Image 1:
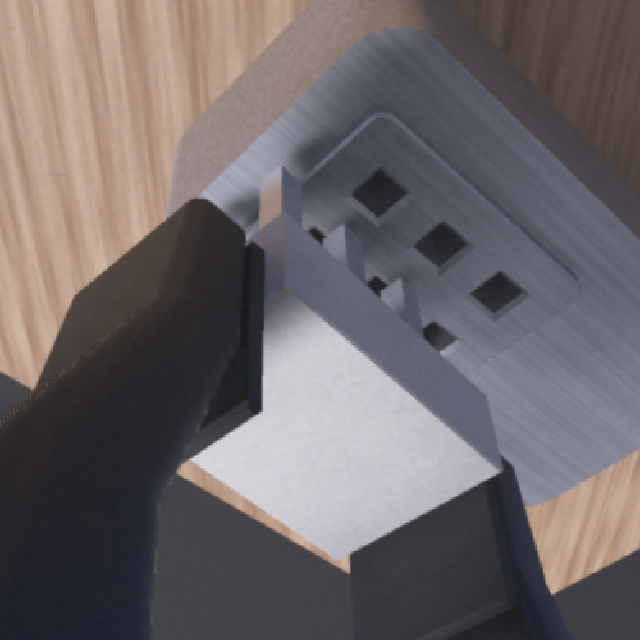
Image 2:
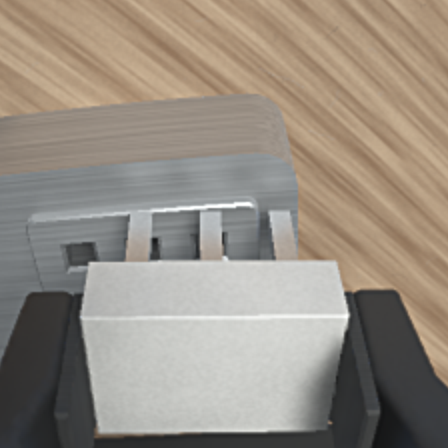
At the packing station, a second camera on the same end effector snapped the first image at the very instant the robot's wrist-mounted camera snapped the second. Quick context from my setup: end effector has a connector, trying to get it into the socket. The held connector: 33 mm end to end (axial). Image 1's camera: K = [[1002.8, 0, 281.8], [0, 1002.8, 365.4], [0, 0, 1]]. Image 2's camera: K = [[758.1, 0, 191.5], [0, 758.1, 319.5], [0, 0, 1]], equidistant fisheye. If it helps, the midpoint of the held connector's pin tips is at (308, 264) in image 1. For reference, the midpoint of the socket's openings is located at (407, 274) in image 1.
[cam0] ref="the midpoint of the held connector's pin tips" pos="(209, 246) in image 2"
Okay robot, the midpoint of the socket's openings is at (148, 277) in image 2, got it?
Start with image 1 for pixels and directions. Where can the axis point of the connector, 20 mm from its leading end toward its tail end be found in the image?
(311, 364)
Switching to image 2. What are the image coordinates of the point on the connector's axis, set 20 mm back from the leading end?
(212, 322)
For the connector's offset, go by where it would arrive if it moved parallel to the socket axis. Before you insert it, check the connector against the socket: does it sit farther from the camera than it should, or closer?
Closer
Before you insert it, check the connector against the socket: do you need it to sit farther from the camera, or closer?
Farther
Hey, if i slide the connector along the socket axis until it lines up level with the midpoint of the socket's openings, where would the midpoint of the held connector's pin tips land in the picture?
(209, 241)
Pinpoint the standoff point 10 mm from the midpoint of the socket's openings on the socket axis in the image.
(146, 313)
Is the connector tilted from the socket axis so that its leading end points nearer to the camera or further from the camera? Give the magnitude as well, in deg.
0 degrees
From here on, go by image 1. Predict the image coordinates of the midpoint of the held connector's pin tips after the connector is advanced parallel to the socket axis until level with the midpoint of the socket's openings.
(308, 258)
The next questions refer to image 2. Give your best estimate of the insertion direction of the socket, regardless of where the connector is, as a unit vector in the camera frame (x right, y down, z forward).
[0.00, -0.67, 0.74]
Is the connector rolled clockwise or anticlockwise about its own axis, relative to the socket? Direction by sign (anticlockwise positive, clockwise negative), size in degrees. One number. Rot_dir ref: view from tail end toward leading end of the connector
-4
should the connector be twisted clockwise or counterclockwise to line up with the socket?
counterclockwise
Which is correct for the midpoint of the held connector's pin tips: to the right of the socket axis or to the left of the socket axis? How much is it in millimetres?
11.1 mm right
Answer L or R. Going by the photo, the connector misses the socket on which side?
R
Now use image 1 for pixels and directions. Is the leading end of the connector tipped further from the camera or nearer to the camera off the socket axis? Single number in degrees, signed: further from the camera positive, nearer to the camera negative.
0
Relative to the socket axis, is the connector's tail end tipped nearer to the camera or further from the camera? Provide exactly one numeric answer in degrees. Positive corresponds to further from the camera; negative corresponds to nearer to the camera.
0
